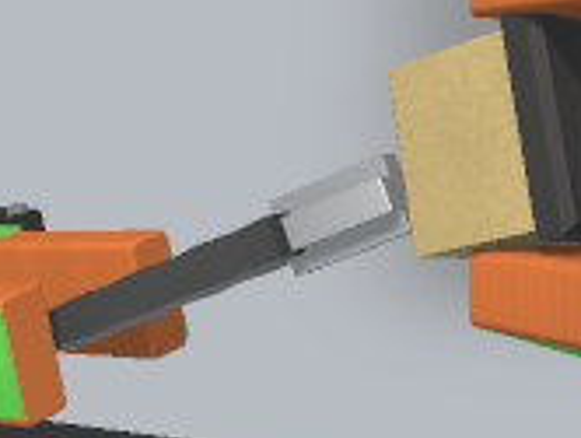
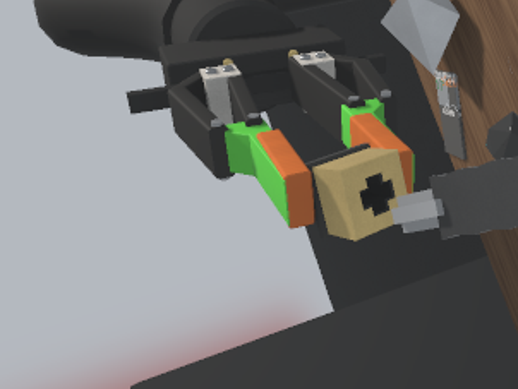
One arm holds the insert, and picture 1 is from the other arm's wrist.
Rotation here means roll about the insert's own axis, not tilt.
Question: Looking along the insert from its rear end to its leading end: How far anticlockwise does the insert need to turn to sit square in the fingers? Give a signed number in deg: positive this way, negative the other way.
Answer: -7

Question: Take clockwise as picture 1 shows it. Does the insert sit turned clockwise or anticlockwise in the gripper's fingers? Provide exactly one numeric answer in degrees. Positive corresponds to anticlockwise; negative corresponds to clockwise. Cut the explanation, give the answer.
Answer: -7

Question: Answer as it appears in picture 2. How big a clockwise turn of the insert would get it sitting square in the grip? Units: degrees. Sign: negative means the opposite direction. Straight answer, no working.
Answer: 7
